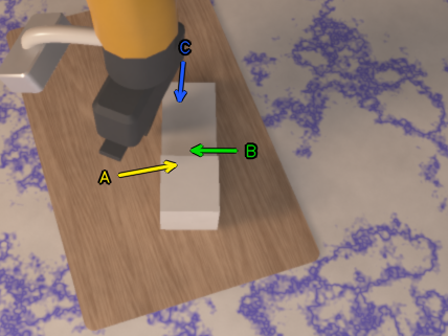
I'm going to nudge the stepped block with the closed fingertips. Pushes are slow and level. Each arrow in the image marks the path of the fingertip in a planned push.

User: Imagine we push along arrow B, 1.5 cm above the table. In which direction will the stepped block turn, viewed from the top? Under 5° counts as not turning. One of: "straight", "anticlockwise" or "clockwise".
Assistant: anticlockwise
